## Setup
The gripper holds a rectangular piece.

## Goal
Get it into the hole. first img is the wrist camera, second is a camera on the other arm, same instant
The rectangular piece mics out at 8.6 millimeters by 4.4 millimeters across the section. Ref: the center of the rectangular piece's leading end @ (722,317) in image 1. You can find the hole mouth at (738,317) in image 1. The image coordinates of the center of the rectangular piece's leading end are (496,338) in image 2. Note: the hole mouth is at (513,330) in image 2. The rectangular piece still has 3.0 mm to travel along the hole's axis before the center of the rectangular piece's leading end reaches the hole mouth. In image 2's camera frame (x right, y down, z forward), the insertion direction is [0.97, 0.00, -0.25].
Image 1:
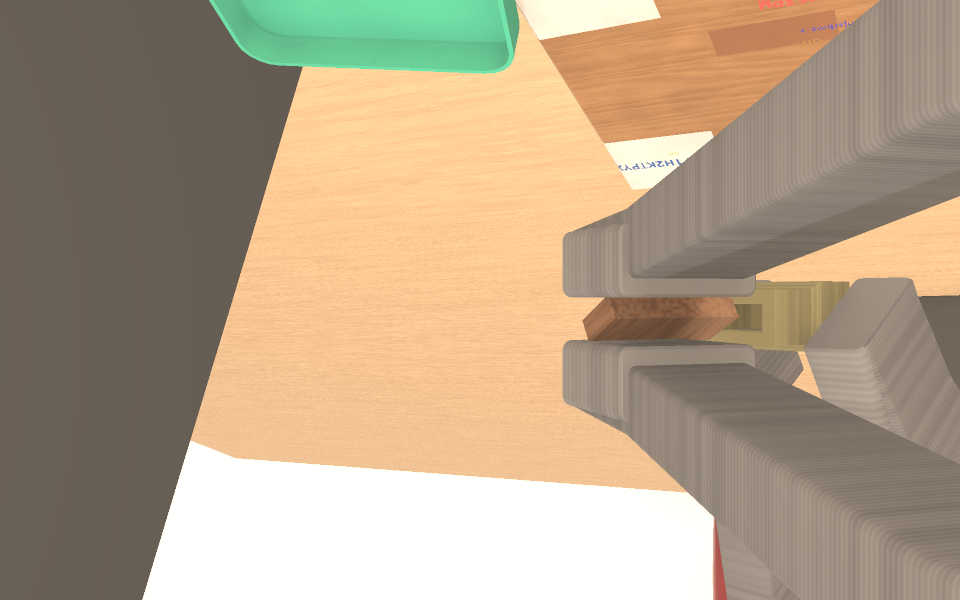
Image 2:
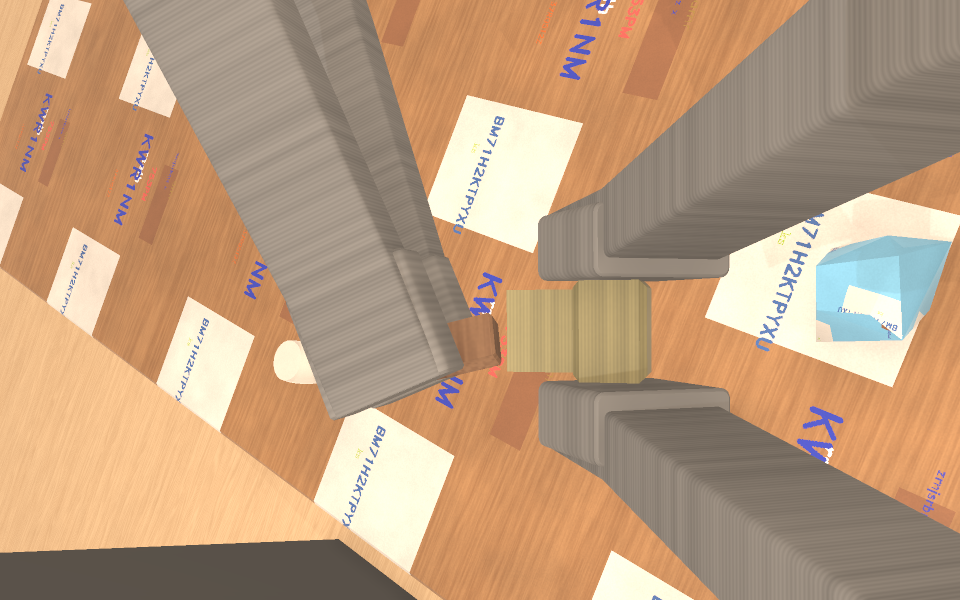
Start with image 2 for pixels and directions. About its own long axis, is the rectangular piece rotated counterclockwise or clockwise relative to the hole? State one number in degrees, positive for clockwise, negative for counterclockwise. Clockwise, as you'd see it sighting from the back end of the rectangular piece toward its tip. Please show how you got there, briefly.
Across its tip, its midline runs from (494,319) to (498,356)
Matched to the hole, that would run from (491,317) to (501,359)
So it's rolled about 29° counterclockwise
Final answer: -29

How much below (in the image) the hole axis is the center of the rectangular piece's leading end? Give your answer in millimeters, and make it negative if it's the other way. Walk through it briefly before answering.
Tip at (496,338), hole at (513,330)
Gap along the axis ≈ 3.0 mm
Pushed straight in, it lands at (513,338)
Its miss has a component of 8.2 px toward the bottom of the picture
Scale that way ≈ 5.6 px/mm
Offset = 8.2 / 5.6 = 1.5 mm
Final answer: 1.5

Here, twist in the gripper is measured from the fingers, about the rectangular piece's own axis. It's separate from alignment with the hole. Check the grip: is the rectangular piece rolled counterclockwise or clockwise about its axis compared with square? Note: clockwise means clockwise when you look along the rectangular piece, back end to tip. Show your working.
Across its tip, its midline runs from (494,319) to (498,356)
Square in the fingers, that would run from (491,317) to (501,359)
So it's rolled about 29° counterclockwise
Final answer: Counterclockwise
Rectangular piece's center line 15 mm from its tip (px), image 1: (653,318)
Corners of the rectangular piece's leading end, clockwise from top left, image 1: (706,319), (731,298), (738,315), (712,336)
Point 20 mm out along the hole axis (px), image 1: (667,319)
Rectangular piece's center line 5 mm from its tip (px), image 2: (470,344)
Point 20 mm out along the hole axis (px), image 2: (407,329)
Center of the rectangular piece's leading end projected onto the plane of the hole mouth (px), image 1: (731,317)

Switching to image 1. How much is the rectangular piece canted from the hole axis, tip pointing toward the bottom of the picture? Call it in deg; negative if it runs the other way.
1
